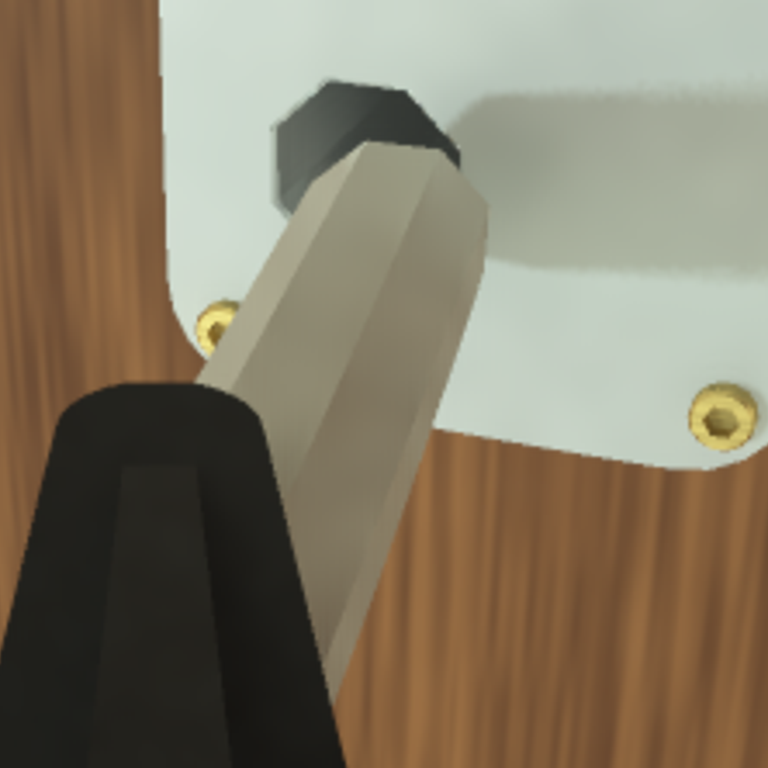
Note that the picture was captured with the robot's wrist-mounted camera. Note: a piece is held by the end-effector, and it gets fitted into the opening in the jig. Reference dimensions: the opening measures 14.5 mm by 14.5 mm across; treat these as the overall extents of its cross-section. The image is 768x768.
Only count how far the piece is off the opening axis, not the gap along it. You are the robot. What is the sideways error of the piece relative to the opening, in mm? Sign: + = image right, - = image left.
+6 mm
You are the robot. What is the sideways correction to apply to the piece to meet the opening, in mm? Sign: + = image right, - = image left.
-6 mm
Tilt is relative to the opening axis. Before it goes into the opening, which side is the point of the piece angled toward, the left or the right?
It's angled toward the left.
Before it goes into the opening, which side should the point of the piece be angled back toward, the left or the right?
It should be angled back toward the right.
